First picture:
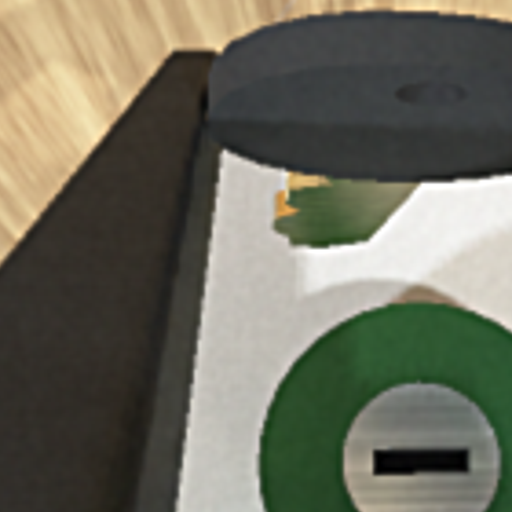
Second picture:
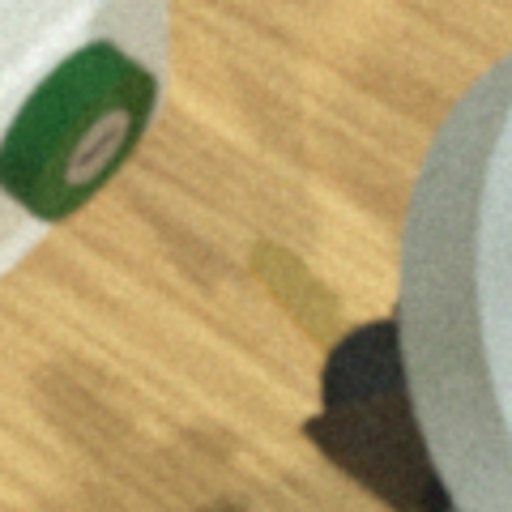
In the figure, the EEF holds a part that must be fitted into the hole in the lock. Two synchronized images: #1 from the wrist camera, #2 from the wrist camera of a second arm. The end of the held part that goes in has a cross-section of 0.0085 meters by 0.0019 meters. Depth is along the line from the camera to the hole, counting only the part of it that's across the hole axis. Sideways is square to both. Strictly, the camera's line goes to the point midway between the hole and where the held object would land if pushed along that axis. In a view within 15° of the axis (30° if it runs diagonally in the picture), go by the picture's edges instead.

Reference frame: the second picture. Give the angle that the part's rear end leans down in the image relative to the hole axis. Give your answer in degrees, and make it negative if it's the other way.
8
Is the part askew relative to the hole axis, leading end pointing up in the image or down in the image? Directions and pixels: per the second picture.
Up
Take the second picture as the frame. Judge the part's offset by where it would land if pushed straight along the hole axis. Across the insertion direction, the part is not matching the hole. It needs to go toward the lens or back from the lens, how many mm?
Toward the lens, 17.2 mm.
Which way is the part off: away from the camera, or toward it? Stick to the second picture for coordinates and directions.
away
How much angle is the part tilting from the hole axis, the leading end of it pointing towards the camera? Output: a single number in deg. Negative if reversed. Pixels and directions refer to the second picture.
-7
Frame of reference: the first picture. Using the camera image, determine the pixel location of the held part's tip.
(307, 235)
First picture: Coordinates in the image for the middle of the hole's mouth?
(421, 461)
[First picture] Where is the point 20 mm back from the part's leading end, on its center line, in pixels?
(358, 168)
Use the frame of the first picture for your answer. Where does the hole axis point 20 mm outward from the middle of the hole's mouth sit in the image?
(438, 427)
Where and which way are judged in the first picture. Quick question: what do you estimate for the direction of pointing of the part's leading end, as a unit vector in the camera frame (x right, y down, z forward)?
[-0.23, 0.29, 0.93]
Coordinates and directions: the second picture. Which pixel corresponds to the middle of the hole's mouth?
(97, 147)
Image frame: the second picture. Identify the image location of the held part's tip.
(255, 241)
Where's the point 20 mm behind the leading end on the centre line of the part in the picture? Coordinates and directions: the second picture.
(336, 328)
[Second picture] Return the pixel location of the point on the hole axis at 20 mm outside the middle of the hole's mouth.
(189, 221)
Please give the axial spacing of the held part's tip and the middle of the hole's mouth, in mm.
25.8
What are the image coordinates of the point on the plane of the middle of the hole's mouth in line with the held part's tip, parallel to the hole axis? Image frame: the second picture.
(140, 150)
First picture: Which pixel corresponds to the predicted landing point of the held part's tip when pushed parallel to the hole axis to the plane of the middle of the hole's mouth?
(309, 310)
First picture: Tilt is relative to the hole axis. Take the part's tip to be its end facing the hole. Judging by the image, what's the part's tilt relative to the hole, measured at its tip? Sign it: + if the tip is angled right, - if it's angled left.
-10°
